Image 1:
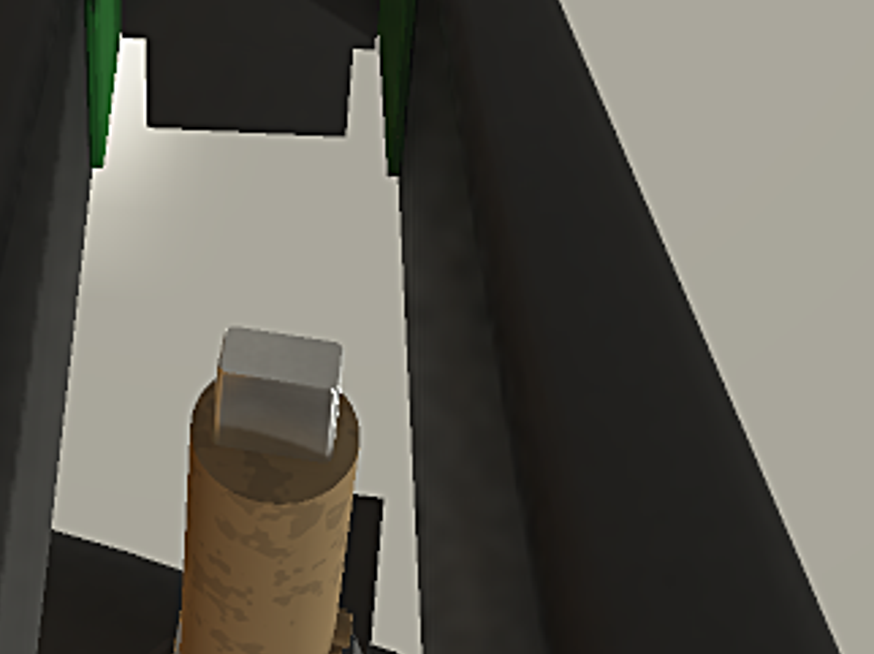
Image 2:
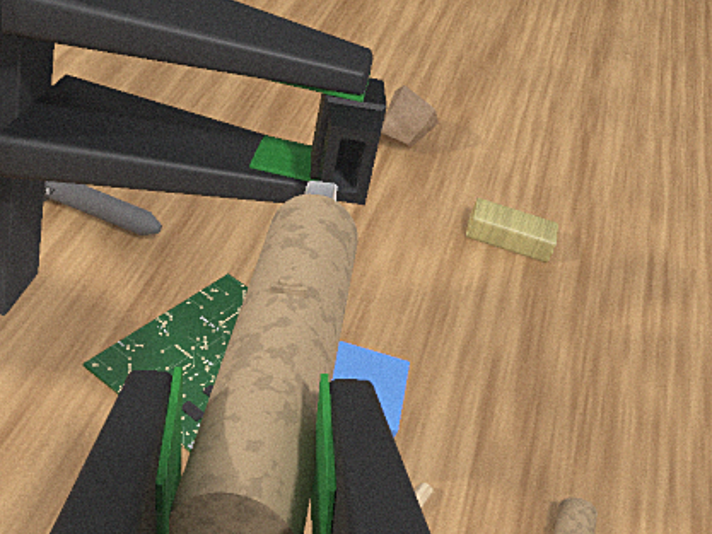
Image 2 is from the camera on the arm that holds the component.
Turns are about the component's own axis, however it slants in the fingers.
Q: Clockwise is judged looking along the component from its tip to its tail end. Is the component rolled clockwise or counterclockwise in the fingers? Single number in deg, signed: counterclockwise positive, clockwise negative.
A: 0
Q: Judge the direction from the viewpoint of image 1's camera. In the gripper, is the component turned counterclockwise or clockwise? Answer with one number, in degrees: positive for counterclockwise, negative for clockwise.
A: 0
